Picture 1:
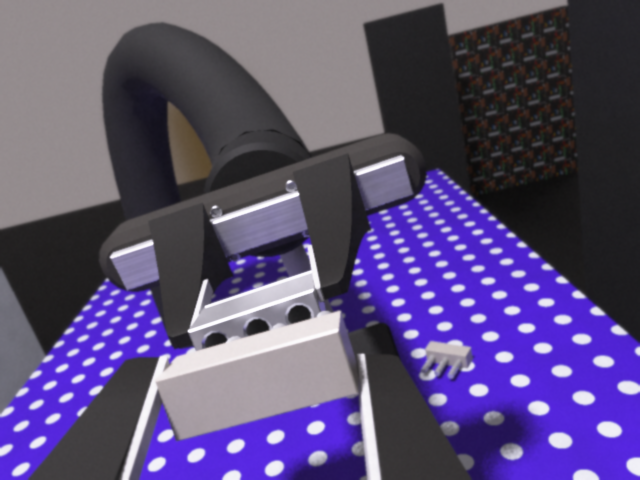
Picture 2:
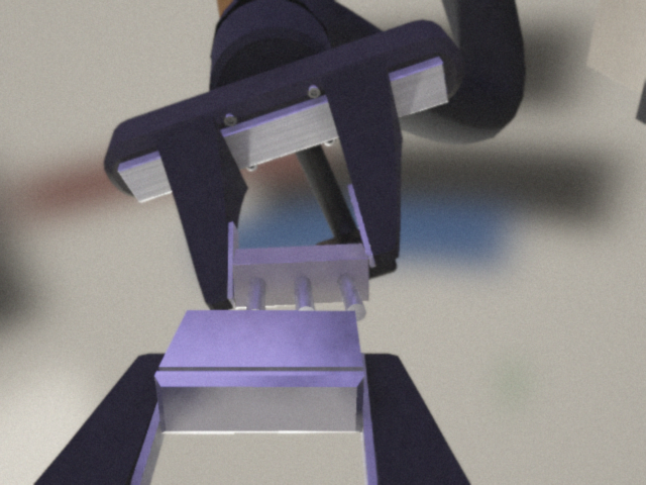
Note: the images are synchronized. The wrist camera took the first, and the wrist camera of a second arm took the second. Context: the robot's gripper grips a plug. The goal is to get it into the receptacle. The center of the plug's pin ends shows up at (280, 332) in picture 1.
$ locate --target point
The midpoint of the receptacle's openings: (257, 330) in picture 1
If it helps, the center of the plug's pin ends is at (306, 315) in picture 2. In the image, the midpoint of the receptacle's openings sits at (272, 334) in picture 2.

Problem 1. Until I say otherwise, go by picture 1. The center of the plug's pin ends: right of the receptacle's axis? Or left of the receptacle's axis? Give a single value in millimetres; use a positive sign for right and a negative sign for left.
5.9
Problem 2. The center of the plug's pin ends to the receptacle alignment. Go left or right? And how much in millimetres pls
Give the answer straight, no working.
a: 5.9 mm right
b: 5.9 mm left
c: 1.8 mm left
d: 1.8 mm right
b
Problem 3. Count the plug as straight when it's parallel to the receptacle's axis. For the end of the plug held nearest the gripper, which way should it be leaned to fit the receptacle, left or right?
right
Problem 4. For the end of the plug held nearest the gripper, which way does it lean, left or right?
left
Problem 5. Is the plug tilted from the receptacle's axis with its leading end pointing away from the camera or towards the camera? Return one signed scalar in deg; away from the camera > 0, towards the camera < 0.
1
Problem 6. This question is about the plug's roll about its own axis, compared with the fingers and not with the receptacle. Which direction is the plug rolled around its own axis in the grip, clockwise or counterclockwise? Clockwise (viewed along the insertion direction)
Counterclockwise
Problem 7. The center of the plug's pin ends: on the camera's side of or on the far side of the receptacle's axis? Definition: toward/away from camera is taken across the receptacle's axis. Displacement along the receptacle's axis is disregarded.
Camera's side
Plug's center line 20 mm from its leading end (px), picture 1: (267, 360)
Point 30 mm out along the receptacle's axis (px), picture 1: (244, 376)
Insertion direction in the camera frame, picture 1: [-0.02, -0.16, 0.99]
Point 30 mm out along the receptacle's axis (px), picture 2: (281, 278)
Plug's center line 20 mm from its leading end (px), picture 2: (302, 284)
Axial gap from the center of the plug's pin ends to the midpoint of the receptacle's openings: 9.4 mm
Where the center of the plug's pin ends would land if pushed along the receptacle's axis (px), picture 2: (305, 336)
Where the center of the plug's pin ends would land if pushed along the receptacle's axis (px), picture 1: (282, 320)
